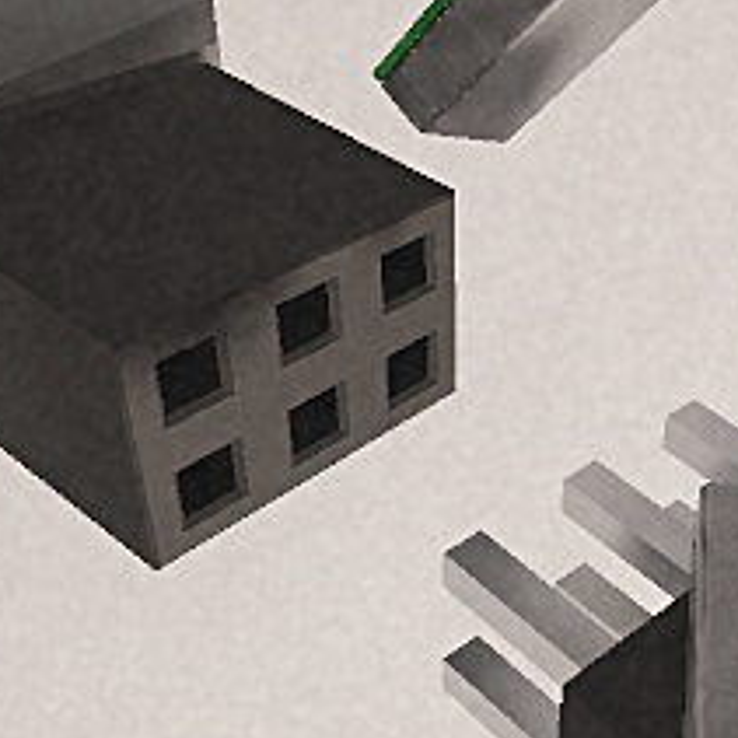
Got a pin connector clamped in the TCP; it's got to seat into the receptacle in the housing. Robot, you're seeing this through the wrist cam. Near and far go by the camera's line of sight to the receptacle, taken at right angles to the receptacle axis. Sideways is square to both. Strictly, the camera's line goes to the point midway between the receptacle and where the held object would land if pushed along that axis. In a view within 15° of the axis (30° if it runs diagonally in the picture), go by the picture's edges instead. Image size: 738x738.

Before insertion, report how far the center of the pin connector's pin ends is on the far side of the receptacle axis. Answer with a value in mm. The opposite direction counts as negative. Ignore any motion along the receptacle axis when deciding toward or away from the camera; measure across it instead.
+0.1

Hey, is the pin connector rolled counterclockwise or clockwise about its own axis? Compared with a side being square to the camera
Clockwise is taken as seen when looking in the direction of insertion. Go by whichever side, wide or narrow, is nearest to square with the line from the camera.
Clockwise

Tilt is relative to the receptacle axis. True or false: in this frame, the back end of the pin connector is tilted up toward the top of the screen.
False

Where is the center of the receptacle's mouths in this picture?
(314, 374)

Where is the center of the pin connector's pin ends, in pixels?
(573, 537)

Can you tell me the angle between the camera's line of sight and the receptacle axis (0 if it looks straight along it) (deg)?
50

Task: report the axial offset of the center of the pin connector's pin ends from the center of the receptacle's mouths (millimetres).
32.1

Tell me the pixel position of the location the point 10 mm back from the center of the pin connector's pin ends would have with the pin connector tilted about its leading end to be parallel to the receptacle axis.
(667, 597)

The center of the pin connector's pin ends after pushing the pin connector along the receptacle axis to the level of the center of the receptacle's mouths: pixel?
(316, 373)
